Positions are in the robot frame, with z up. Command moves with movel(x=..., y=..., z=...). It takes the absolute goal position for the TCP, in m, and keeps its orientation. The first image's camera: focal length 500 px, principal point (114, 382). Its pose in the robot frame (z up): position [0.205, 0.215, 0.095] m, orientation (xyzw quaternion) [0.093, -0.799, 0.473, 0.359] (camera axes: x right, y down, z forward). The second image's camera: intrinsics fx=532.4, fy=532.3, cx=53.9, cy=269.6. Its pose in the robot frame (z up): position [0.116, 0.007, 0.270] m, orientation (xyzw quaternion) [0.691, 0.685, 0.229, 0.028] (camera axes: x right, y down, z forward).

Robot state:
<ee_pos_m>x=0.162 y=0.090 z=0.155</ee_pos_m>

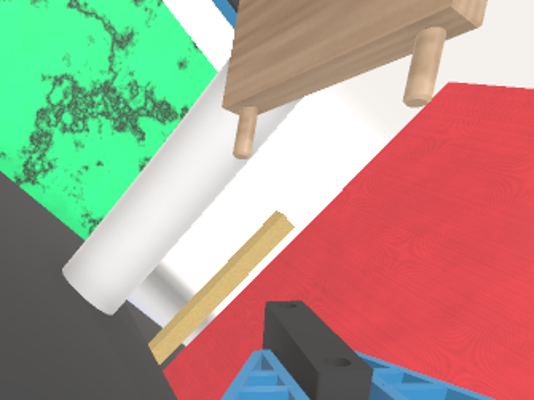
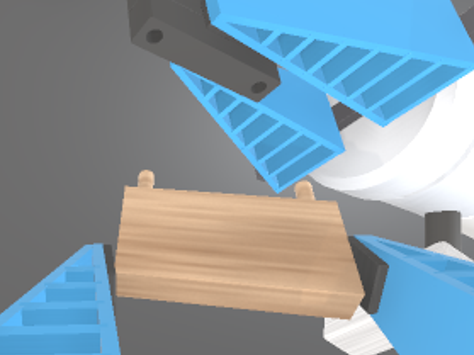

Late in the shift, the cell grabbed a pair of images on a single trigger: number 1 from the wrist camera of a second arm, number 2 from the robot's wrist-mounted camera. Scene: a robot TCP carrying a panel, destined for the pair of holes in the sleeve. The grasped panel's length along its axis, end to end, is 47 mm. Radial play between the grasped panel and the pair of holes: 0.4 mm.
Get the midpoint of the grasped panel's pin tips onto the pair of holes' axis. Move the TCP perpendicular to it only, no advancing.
movel(x=0.159, y=0.090, z=0.158)
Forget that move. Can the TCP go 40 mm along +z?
movel(x=0.162, y=0.090, z=0.195)
